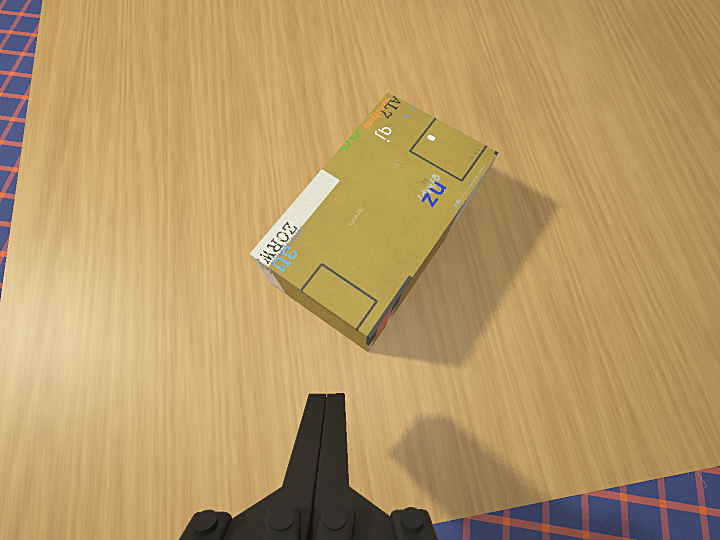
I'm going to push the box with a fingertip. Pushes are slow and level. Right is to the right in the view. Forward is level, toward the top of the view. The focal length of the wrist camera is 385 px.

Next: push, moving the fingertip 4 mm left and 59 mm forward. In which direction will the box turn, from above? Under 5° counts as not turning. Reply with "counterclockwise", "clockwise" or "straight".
clockwise
